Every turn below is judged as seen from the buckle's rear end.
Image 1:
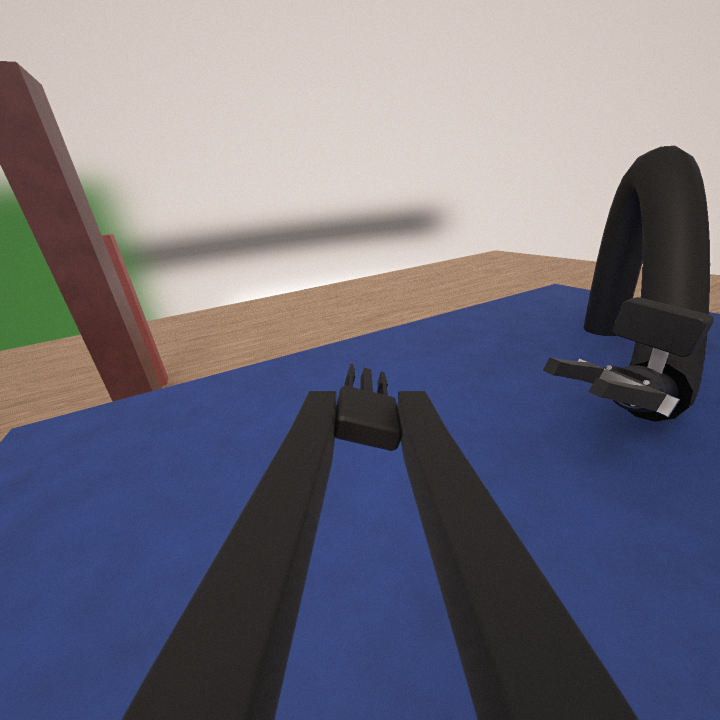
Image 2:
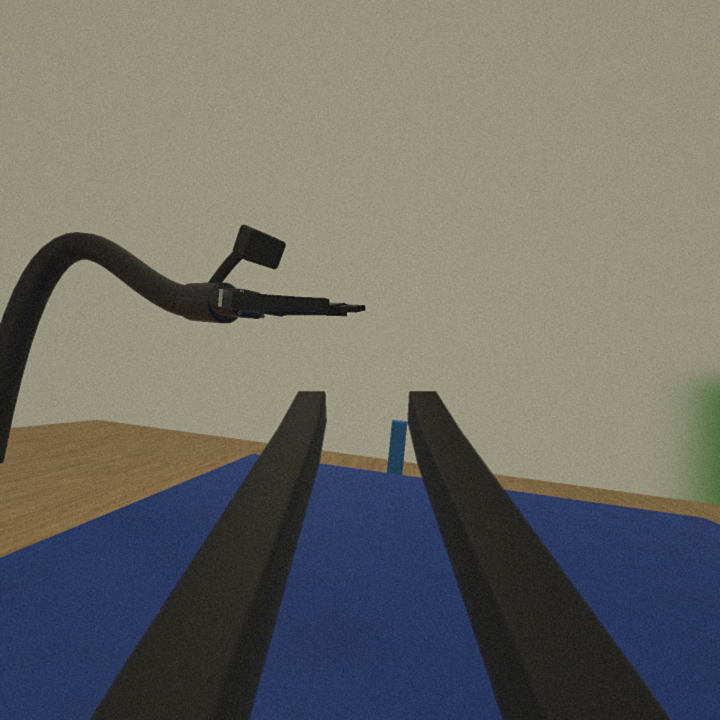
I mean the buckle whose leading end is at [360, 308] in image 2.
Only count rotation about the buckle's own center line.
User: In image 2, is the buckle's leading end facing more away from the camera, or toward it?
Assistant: Toward
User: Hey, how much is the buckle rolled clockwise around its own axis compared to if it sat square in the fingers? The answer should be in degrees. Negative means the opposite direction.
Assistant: 15.2
